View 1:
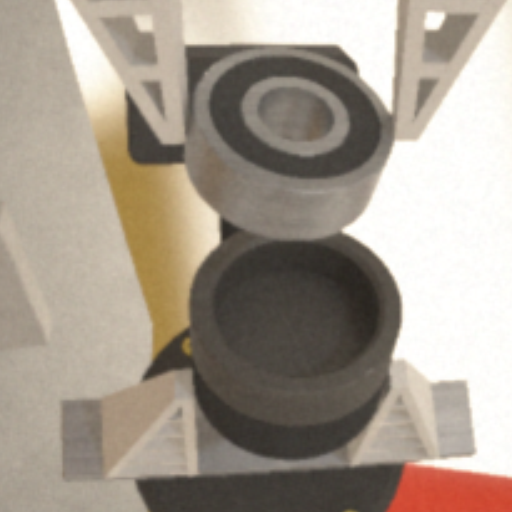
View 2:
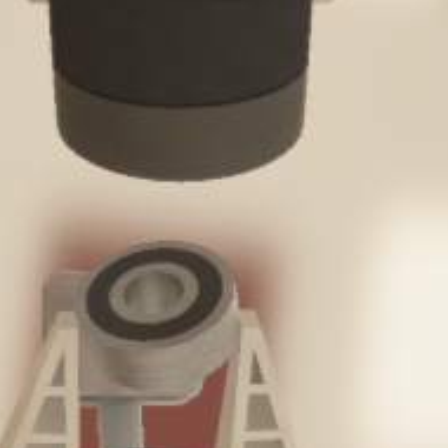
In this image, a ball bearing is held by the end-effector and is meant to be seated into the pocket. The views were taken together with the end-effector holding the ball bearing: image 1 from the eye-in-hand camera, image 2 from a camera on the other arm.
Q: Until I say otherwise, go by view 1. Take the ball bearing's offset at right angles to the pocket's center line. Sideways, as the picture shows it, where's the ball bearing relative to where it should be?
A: Too far left
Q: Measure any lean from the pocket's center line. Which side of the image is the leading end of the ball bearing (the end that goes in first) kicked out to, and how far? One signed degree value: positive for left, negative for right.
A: 8°
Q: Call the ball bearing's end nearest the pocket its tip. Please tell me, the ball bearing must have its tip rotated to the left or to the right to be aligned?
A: To the right.
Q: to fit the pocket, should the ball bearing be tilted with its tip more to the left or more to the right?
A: right
